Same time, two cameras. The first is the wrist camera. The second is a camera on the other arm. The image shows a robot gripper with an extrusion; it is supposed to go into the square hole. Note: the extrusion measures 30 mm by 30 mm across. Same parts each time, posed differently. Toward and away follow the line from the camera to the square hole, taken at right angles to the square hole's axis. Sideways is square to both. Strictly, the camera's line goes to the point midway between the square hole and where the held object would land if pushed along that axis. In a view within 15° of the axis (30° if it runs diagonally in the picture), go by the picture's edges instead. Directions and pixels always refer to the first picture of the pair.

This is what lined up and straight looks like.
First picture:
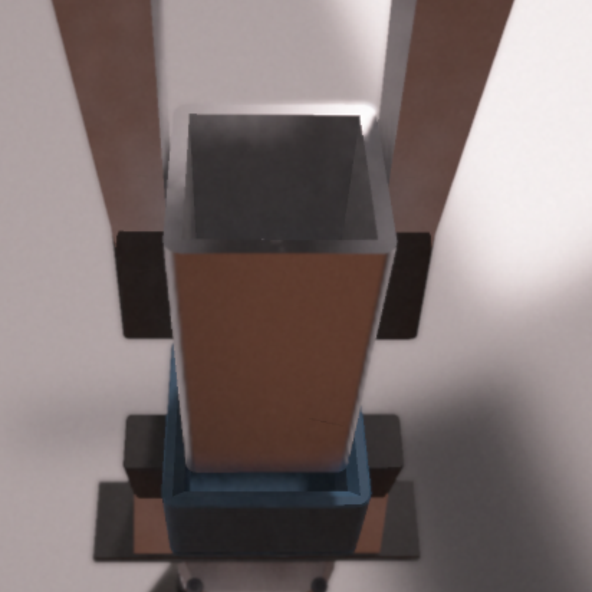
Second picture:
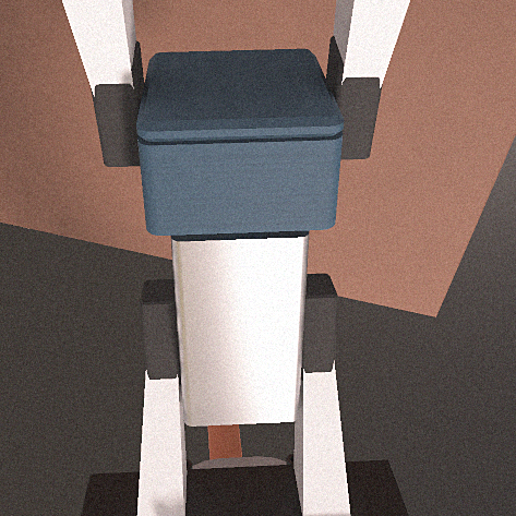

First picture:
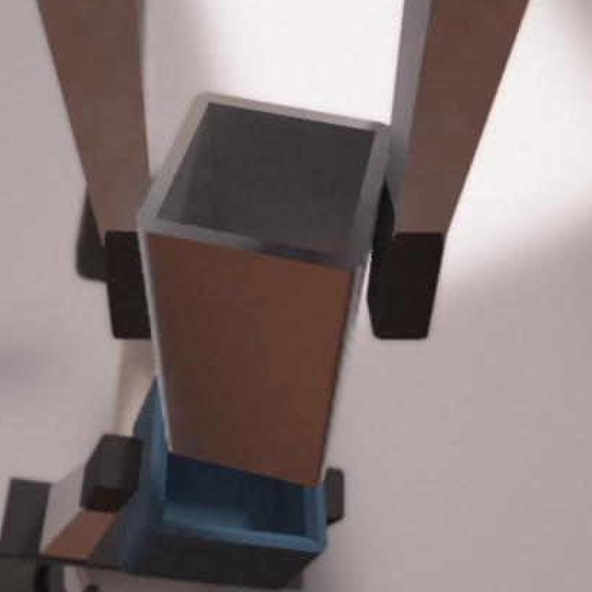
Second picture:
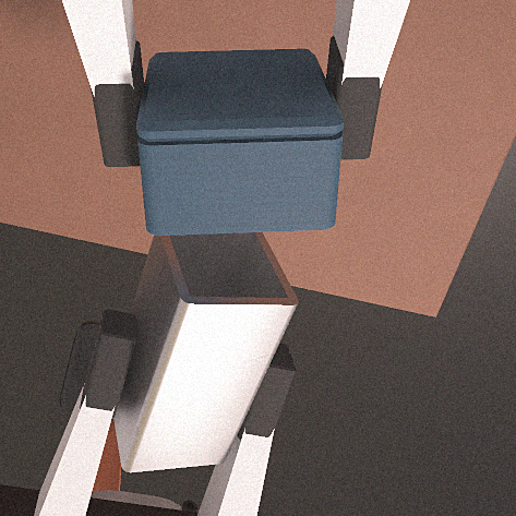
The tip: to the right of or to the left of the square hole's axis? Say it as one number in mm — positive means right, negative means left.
-2.6
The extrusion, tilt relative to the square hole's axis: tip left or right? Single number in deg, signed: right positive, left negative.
+15.9
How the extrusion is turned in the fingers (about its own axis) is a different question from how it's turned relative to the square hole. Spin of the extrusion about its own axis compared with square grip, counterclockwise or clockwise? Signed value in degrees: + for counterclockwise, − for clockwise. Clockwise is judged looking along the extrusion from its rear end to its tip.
-15.1

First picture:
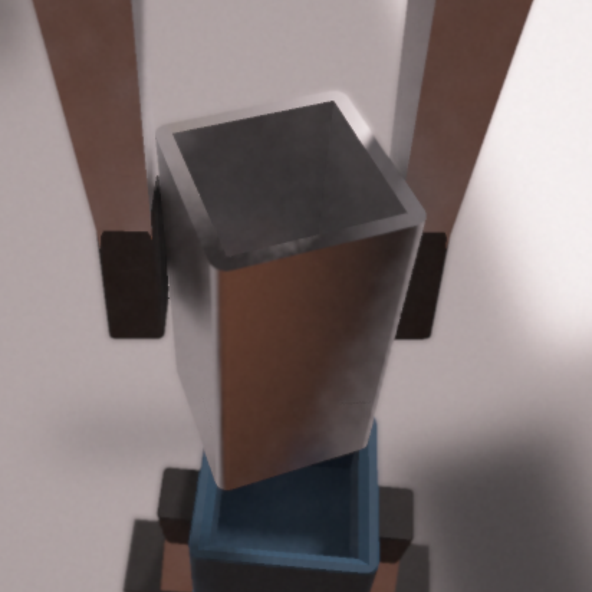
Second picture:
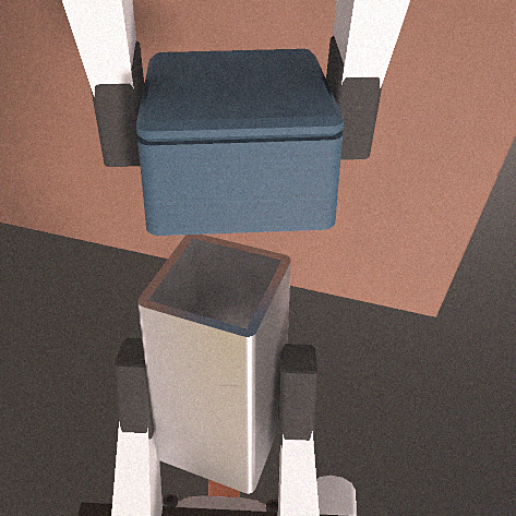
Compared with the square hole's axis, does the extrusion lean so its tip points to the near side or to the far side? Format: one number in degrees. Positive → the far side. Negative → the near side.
+1.3
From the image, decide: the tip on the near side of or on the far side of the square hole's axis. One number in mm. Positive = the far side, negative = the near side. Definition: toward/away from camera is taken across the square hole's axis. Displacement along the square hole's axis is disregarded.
+1.6
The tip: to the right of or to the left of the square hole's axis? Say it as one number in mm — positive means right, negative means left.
-5.2
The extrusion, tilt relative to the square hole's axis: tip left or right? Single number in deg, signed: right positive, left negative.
-0.3
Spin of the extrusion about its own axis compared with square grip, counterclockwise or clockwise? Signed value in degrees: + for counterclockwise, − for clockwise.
+18.7

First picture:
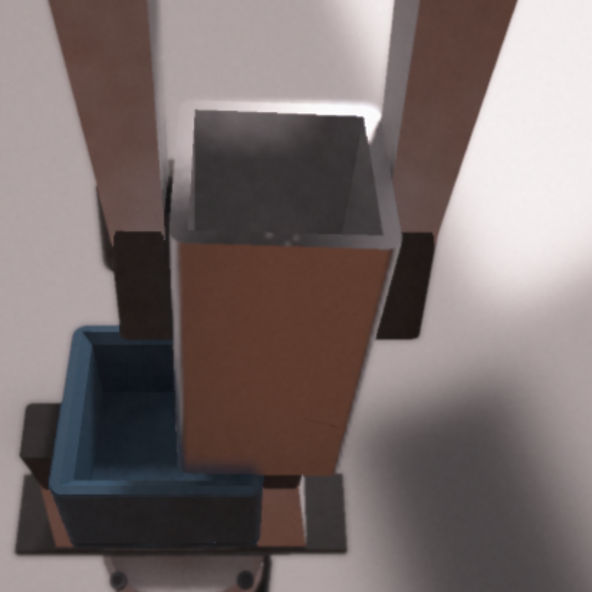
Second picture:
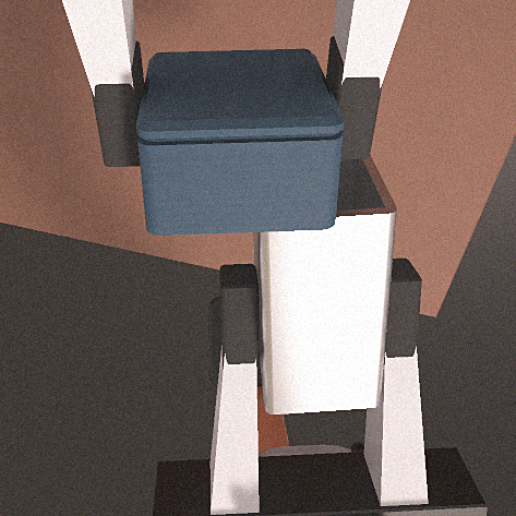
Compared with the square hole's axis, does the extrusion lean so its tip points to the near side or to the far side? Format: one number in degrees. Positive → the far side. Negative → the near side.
-1.4
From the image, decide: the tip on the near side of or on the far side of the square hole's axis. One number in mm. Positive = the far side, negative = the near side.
-2.2
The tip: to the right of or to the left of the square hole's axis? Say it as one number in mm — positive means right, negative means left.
+18.7
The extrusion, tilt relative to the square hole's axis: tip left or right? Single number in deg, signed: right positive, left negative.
-2.2
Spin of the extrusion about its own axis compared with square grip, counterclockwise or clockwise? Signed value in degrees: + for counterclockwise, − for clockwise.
0.0

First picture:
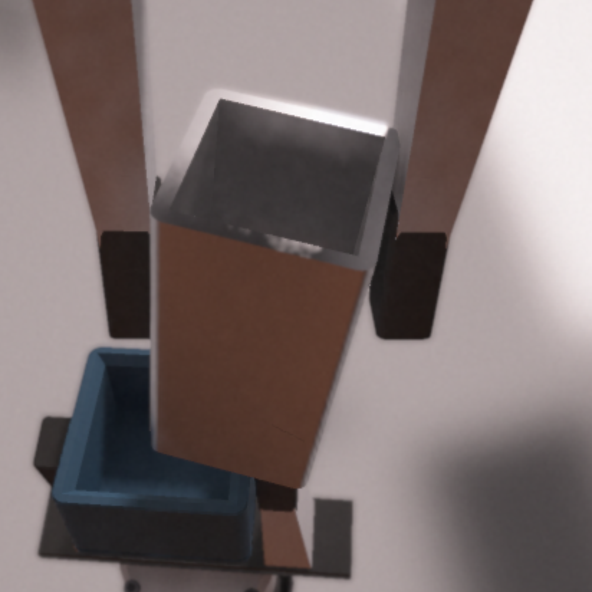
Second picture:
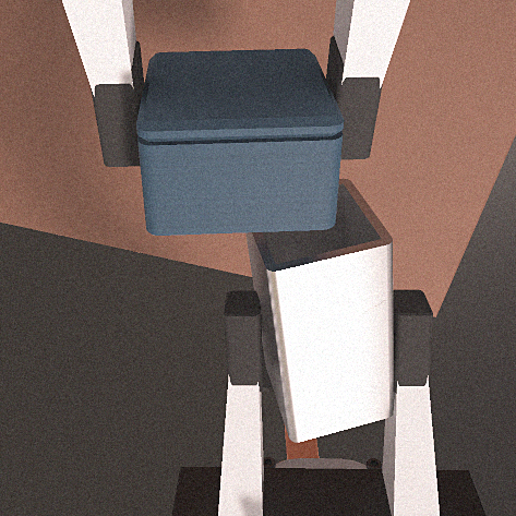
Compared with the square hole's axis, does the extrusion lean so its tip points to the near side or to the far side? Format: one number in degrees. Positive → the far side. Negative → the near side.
+1.6
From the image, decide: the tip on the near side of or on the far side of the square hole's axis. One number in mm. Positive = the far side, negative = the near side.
-6.7
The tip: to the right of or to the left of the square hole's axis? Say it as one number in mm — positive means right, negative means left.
+17.3
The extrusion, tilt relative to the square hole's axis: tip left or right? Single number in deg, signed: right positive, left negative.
-6.7
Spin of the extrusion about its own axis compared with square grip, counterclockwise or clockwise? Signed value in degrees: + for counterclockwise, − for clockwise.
-14.4

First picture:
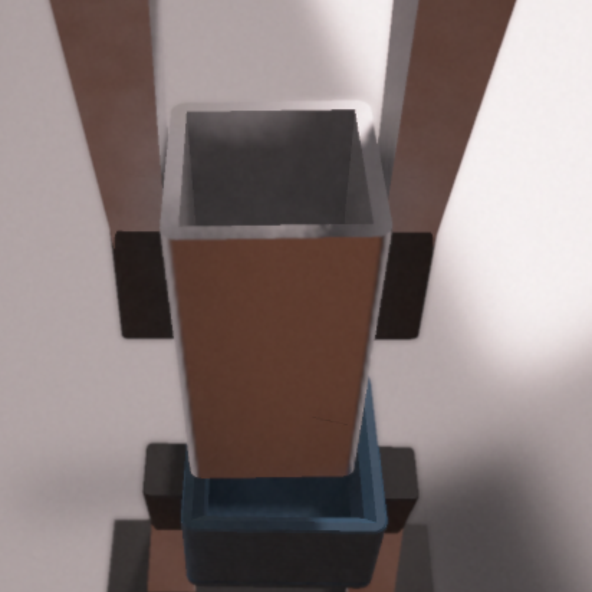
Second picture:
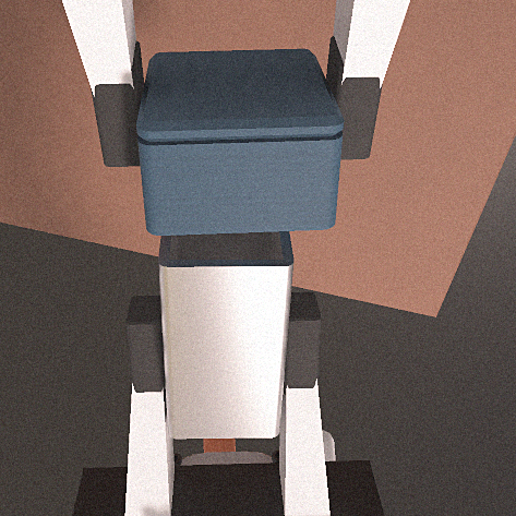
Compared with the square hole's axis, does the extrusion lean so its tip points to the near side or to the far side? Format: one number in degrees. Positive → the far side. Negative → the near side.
+1.5
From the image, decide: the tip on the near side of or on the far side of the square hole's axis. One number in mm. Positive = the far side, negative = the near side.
+0.1
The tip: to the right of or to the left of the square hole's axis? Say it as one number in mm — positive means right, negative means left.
-2.9
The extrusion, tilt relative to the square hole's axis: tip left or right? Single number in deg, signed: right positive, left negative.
+1.3
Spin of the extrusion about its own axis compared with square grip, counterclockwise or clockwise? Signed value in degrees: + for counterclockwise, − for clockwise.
0.0
